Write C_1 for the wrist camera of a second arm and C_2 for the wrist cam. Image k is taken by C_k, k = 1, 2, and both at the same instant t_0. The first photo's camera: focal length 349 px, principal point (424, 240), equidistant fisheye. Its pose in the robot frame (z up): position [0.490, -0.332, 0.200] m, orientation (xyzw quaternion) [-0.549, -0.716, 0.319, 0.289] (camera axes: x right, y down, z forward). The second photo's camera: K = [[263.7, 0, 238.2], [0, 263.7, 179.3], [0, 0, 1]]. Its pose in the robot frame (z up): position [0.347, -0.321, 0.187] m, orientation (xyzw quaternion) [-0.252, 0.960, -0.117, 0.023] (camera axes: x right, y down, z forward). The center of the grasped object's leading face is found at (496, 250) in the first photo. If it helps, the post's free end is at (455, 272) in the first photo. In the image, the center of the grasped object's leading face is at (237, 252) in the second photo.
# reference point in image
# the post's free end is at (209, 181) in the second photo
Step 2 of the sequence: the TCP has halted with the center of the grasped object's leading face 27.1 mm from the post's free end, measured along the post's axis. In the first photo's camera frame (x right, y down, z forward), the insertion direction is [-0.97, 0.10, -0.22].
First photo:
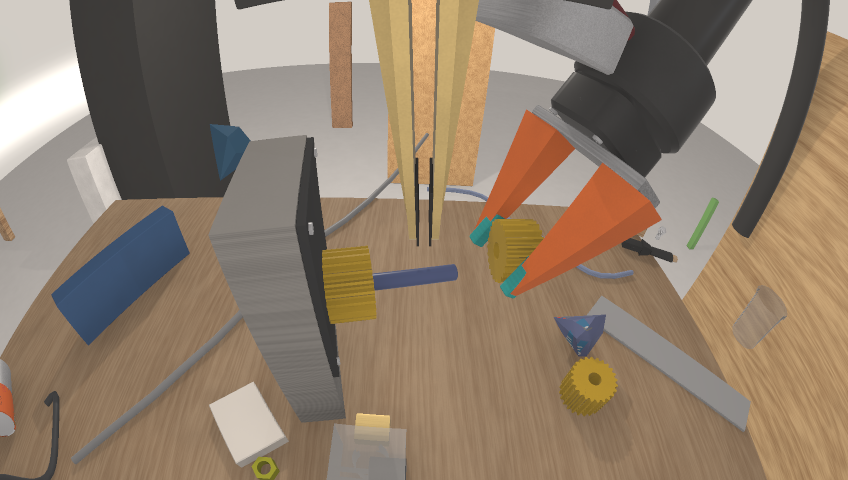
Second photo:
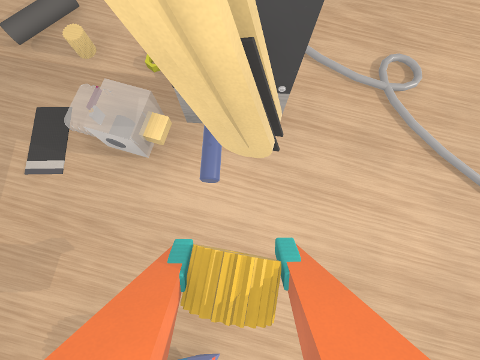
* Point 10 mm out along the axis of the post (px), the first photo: (474, 269)
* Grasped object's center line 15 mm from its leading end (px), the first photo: (522, 250)
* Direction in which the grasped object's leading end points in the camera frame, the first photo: [-0.99, 0.01, -0.12]
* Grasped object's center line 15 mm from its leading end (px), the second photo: (230, 294)
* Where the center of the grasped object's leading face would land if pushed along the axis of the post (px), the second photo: (240, 183)
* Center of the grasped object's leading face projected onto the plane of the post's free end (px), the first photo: (448, 256)
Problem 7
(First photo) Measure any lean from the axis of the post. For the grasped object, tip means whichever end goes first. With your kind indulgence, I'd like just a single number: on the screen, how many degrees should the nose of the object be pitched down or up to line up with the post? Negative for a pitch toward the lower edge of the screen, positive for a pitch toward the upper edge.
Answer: -6°
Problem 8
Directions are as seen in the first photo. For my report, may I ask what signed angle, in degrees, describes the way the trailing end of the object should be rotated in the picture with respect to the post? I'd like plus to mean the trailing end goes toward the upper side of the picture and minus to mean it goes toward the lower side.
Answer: +6°
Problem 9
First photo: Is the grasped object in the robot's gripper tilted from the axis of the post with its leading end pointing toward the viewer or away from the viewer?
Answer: Away
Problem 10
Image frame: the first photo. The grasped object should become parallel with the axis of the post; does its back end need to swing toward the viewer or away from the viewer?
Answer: Away
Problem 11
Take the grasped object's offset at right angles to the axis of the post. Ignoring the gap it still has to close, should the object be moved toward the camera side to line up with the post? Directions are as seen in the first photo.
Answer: Yes
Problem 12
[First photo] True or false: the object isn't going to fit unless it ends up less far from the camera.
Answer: True
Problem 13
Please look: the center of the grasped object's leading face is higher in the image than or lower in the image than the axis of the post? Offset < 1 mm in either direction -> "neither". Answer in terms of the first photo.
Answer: Higher
